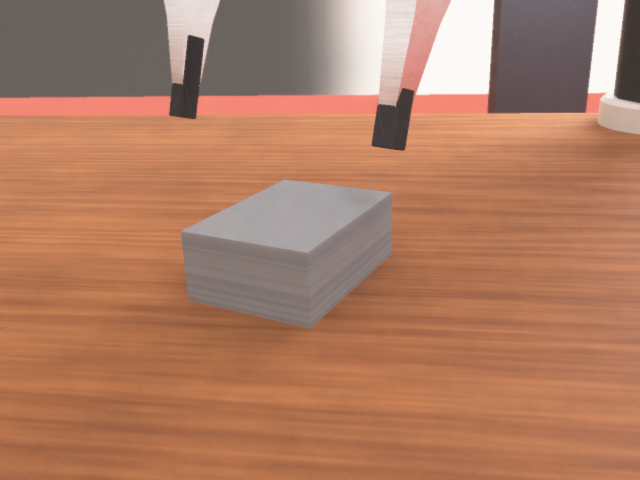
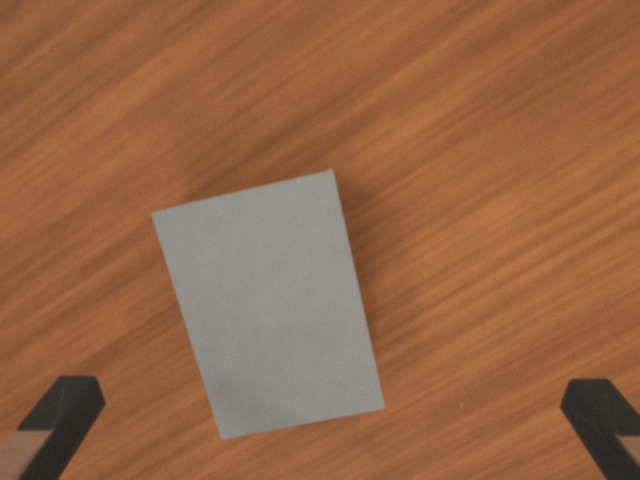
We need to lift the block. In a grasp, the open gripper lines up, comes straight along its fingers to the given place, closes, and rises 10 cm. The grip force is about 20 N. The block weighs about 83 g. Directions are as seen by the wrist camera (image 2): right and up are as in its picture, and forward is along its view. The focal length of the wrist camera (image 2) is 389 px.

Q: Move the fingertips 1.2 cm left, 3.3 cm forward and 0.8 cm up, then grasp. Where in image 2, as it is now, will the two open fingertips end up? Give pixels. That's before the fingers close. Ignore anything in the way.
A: [124, 320] and [452, 320]

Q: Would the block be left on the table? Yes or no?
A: No

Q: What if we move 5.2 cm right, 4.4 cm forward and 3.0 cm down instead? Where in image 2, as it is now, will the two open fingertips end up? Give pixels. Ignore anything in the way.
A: [333, 428] and [637, 431]

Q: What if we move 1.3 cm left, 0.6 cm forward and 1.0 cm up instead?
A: [63, 336] and [490, 337]
